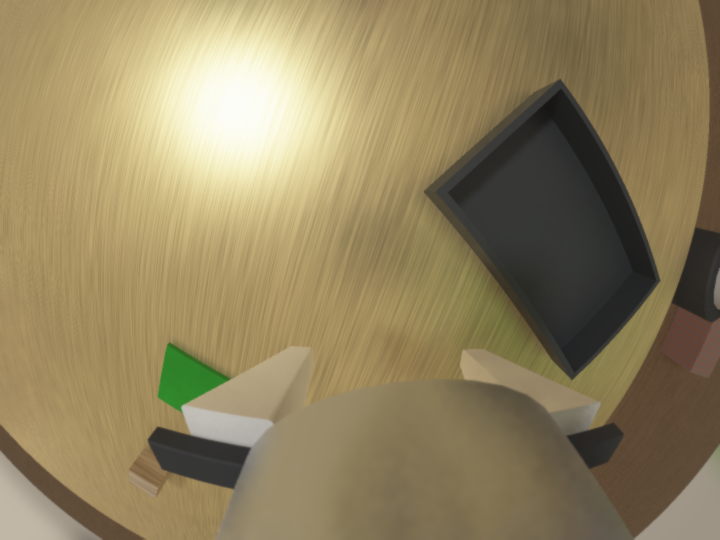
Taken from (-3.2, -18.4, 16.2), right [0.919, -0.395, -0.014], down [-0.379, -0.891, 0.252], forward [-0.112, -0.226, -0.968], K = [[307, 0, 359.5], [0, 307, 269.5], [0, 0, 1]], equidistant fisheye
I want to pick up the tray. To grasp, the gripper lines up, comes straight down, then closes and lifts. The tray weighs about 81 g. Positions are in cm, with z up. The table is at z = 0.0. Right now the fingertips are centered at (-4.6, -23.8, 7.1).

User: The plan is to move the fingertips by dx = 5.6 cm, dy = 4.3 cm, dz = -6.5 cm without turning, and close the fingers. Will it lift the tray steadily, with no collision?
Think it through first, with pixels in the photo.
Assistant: Open fingertips: (398, 178) and (493, 186)
Their height above the table: 0.5 cm
Way in: clear.
The fingers overlap it by 2.3 cm from their tips.
Width at the pads: 1.8 cm
Once gripped, the pads press on it about 15° from head-on.
Weight: about 81 g
Center of mass: (563, 238), 8.1 cm horizontally from the middle of where it's gripped
The pads can hold that.
Answer: Yes.

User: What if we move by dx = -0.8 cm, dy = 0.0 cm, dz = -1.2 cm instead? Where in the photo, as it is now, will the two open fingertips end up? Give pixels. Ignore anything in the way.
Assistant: (299, 346) and (433, 350)

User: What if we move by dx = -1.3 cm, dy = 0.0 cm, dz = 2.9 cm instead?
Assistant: (258, 419) and (446, 426)

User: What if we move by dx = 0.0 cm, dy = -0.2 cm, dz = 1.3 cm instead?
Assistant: (310, 381) and (473, 381)

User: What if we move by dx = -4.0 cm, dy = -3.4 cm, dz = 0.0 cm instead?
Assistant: (268, 442) and (389, 450)
